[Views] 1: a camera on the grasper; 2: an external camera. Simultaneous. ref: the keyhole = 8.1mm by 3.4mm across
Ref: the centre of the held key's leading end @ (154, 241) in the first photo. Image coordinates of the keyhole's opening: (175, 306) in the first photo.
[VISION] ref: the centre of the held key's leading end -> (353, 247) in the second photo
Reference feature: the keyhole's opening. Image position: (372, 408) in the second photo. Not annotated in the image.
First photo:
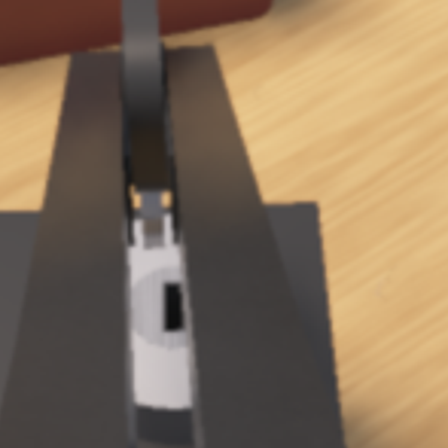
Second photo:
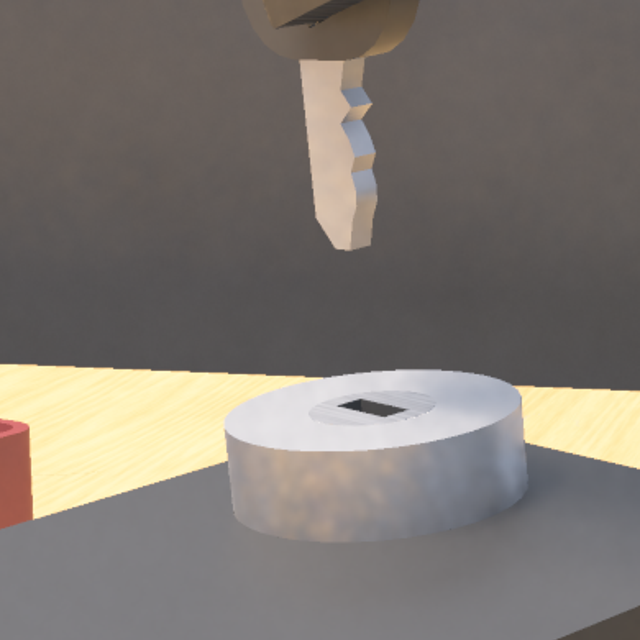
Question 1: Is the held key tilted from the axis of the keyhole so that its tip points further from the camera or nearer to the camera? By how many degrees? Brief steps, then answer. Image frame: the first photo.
If it were straight, the held key would be seen about 37° from end-on
It's seen about 37° from end-on
Its back end leans 37 - 37 = 0°
Answer: 0 deg

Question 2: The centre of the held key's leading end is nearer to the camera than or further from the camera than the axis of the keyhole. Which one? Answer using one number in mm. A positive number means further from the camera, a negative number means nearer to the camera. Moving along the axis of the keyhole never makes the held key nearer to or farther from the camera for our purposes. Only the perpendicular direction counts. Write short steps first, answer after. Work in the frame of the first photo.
The first photo: tip at (154, 241), keyhole at (175, 306)
The second photo: tip at (353, 247), keyhole at (372, 408)
Let g be the gap along the axis, d the offset away from the first photo's camera, and s the offset to the right in the first photo
s ≈ -2.3 mm
In the first photo it looks 8.2 mm out along the axis: 0.56 g + 0.83 d + 0.01 s = 8.2
In the second photo it looks 16.4 mm out along the axis: 0.97 g + 0.2 d + 0.16 s = 16.4
Solving: g = 17.7 mm, d = -2.0 mm
Answer: -2.0
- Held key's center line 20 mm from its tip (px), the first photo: (147, 139)
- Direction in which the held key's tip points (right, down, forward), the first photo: [0.05, 0.70, 0.71]
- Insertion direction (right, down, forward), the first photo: [0.04, 0.69, 0.72]
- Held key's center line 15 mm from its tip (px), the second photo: (338, 98)
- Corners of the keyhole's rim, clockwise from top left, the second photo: (335, 406), (360, 399), (409, 410), (384, 417)
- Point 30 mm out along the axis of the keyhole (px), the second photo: (345, 122)
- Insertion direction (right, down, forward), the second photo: [0.09, 0.95, 0.28]
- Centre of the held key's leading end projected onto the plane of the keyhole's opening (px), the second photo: (368, 416)
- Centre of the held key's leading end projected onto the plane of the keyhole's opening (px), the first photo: (158, 320)
